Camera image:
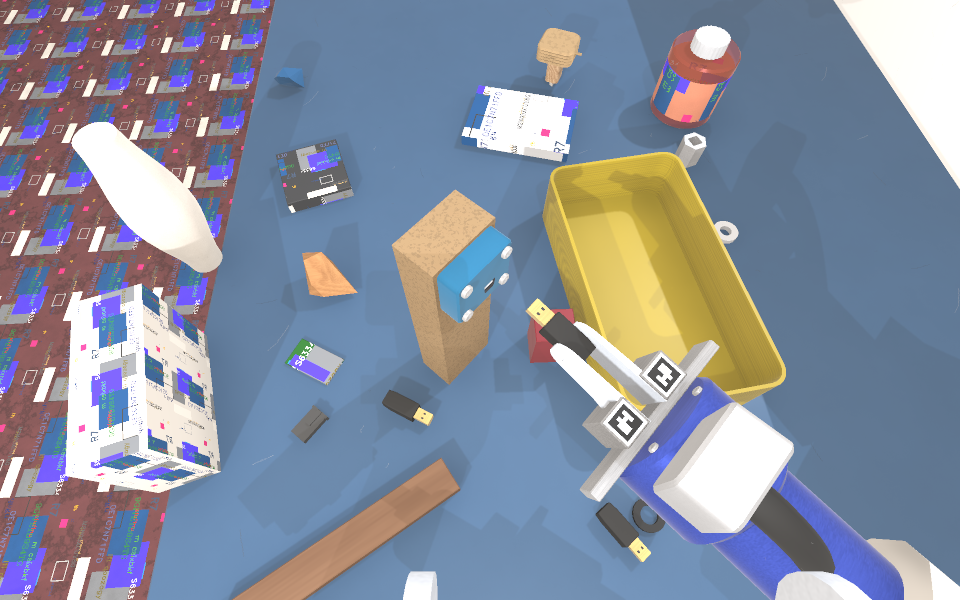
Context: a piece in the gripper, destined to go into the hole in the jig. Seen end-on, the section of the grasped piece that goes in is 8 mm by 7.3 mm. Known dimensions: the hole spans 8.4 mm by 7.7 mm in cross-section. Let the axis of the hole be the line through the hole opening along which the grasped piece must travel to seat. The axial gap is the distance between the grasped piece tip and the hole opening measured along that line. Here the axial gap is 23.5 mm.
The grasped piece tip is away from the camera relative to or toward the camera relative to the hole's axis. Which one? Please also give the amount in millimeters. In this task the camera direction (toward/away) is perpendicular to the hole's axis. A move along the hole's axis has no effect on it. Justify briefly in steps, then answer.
Tip at (530, 305), hole at (489, 285)
Gap along the axis ≈ 23.5 mm
Pushed straight in, it lands at (495, 278)
Its miss has a component of 0.4 px away from the camera
Scale that way ≈ 0.57 px/mm
Offset = 0.4 / 0.57 = 0.7 mm
=> away, 0.7 mm
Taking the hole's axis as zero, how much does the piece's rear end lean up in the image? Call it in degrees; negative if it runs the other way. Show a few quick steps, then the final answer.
Tip at (530, 305)
30 mm back along its center line: (575, 346)
If it were straight, that would be at (579, 341)
The difference has a component of 6.1 px down in the image
At about 2.03 px/mm, that's 6.1 / 2.03 = 3.0 mm
Its rear end leans asin(3.0 / 30) = 6° that way, so its tip points up in the image
=> -6
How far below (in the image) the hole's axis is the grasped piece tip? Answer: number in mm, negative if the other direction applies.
-4.7
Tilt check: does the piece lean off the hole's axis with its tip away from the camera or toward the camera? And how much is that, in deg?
toward, 11 degrees
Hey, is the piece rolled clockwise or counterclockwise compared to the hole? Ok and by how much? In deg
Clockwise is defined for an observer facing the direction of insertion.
Can't tell exactly from this view: probably between 3 degrees clockwise and 27 degrees counterclockwise. A closer look or another angle would help.
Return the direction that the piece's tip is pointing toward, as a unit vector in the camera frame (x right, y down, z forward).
[-0.72, -0.68, 0.12]
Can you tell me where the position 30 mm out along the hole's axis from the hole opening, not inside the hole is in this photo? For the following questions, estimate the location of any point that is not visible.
(535, 320)
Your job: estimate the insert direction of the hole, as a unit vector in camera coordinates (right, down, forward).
[-0.75, -0.59, 0.31]
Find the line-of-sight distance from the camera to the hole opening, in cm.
25.2 cm
